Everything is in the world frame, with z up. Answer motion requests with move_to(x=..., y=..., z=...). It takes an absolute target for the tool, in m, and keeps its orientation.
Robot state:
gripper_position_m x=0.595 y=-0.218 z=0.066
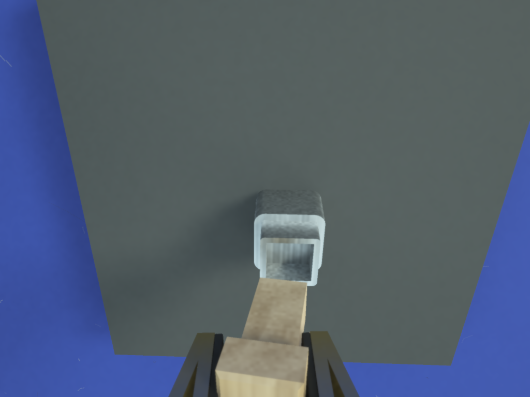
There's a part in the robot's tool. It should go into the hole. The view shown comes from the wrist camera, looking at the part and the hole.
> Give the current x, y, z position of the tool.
x=0.595 y=-0.218 z=0.066

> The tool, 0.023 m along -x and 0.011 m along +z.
move_to(x=0.572, y=-0.218, z=0.077)

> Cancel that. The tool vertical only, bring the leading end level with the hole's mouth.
move_to(x=0.595, y=-0.218, z=0.056)
